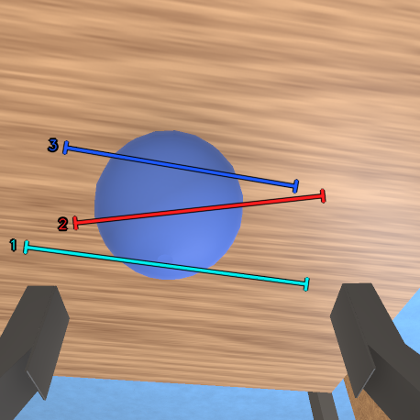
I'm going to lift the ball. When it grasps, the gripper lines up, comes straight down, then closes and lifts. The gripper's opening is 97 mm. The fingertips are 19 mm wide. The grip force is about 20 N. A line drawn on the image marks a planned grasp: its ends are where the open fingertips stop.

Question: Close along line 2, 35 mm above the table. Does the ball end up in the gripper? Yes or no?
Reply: Yes
